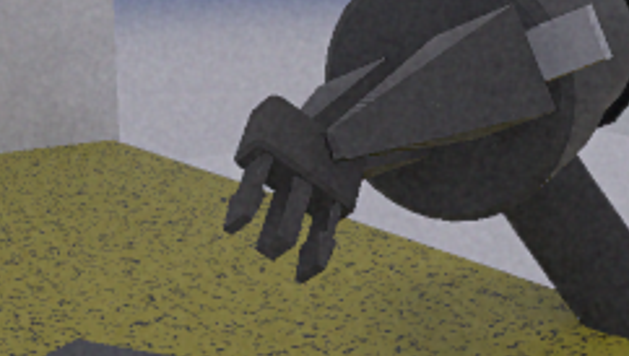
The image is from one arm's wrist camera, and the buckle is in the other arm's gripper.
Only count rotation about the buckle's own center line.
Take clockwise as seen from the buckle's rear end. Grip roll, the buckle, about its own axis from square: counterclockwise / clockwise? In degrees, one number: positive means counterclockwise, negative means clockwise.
-16
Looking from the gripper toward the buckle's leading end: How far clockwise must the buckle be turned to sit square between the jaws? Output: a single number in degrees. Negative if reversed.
-16
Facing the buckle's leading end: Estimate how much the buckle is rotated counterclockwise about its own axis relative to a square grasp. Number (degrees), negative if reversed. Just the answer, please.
16
